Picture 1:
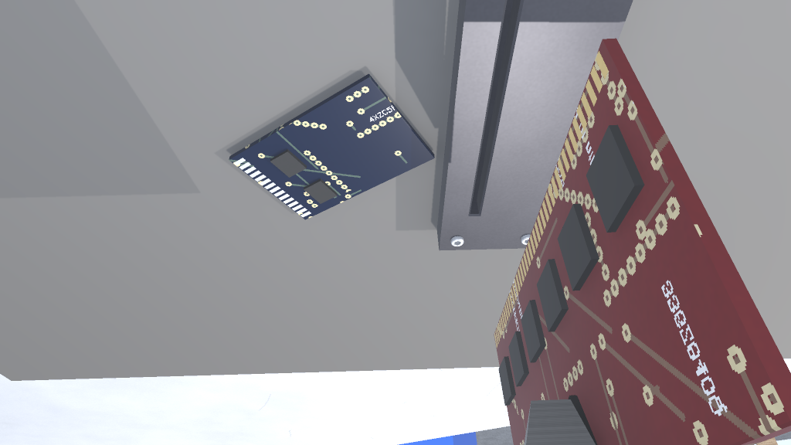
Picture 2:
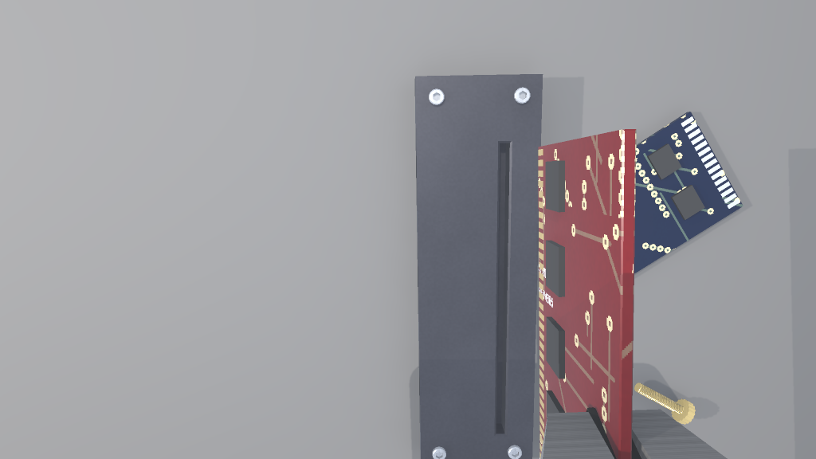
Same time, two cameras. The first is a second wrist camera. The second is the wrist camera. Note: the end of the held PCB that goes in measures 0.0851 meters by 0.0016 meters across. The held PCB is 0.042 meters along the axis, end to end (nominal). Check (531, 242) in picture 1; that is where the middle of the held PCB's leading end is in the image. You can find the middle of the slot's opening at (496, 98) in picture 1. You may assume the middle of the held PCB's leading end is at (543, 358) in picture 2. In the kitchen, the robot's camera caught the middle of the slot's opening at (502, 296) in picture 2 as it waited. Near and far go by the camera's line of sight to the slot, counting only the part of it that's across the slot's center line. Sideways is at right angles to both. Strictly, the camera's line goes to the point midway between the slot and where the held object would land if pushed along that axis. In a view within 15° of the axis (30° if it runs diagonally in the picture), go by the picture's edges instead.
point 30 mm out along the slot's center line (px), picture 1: (520, 191)
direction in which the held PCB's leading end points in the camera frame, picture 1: [-0.05, -0.81, 0.58]
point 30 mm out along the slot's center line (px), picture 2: (528, 336)
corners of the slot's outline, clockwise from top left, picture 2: (500, 146), (510, 146), (505, 431), (496, 431)
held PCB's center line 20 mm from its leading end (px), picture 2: (572, 401)
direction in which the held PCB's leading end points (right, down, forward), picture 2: [0.02, -0.11, 0.99]
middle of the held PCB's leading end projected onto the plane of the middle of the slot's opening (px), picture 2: (503, 295)
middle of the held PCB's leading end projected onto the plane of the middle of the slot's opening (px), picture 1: (495, 99)
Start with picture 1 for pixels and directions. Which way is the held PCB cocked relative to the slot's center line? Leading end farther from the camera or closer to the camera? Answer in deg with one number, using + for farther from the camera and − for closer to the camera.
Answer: -4.1
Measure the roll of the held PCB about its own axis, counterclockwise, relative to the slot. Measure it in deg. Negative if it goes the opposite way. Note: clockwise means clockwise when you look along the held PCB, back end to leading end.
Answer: 0.9
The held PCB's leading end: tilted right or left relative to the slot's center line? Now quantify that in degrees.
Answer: left, 0.1°
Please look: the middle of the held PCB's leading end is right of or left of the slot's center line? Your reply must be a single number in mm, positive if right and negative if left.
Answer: -0.2
